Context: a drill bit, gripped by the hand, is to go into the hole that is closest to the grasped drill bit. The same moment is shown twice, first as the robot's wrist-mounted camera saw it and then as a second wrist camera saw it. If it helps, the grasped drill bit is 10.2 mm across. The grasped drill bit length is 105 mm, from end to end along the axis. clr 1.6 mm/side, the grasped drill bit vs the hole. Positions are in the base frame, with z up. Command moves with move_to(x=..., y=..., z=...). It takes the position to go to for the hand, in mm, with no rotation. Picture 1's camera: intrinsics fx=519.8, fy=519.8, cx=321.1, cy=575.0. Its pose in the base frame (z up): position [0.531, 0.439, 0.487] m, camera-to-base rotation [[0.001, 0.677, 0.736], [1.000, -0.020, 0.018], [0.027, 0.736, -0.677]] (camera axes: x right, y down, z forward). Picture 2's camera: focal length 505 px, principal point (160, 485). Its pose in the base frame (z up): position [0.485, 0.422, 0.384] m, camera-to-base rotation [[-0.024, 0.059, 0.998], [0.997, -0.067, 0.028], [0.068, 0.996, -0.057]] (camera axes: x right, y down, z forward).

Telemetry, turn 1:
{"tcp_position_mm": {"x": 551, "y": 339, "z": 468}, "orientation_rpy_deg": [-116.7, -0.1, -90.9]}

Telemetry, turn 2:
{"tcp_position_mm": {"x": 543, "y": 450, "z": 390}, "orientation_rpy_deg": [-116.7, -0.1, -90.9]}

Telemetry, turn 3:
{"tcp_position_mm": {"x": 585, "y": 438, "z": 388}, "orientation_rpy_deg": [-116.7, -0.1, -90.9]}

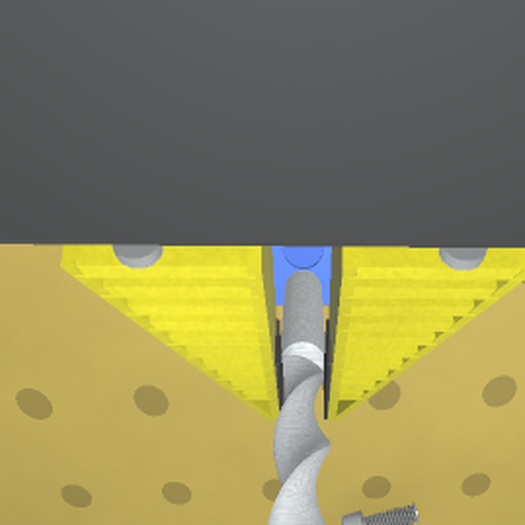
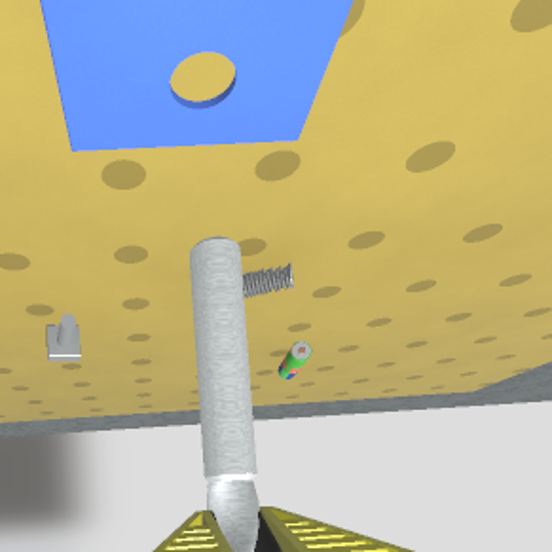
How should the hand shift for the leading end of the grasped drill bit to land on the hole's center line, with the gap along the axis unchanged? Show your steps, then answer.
Now at {"x": 585, "y": 438, "z": 388}
Move by {"x": -1, "y": 0, "z": 0}
x: 585 - 1 = 584
y: 438 + 0 = 438
z: 388 + 0 = 388
So: move_to(x=584, y=438, z=388)

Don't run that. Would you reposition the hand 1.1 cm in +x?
move_to(x=596, y=438, z=388)
